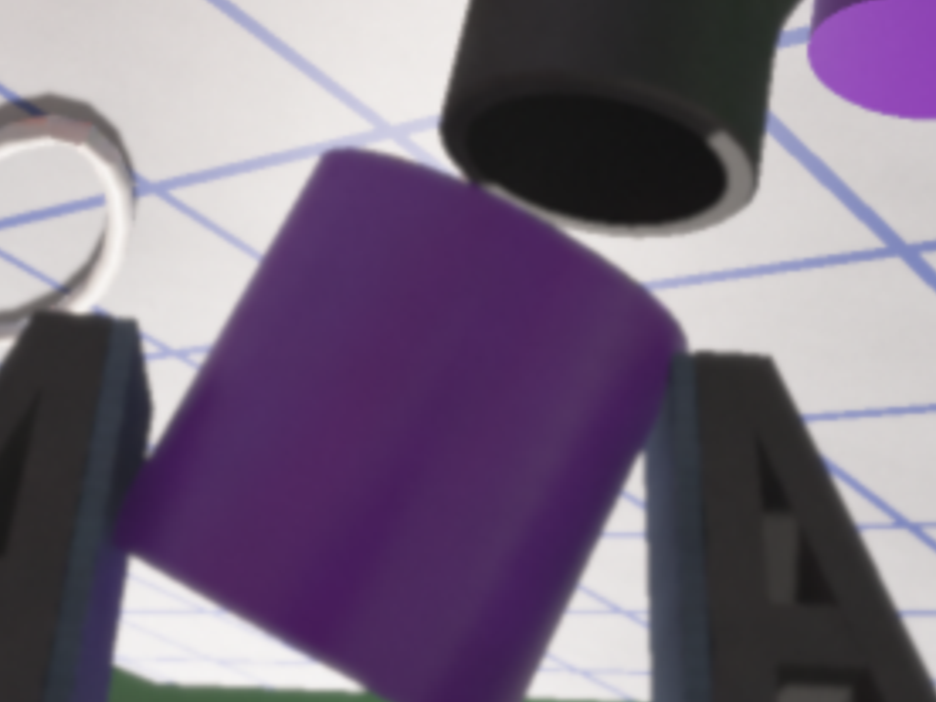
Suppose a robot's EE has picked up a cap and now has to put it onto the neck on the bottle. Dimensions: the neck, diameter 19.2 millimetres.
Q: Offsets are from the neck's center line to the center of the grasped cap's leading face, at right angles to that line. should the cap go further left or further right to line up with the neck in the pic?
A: further right
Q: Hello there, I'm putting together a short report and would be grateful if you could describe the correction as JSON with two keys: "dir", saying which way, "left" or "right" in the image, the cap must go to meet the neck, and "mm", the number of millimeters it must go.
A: {"dir": "right", "mm": 4.3}
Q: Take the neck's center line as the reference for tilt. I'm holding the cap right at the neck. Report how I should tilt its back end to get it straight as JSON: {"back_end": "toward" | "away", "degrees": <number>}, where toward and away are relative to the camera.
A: {"back_end": "toward", "degrees": 11}
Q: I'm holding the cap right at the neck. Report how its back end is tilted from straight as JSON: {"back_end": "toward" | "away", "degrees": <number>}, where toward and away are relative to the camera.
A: {"back_end": "away", "degrees": 11}
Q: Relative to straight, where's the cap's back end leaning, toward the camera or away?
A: It's leaning away from the camera.
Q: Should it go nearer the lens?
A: Yes
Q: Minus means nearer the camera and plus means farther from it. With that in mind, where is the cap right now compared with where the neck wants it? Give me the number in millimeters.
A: +1.0 mm
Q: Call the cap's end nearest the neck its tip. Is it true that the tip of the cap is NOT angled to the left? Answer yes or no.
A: yes
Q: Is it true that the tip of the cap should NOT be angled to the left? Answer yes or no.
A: no
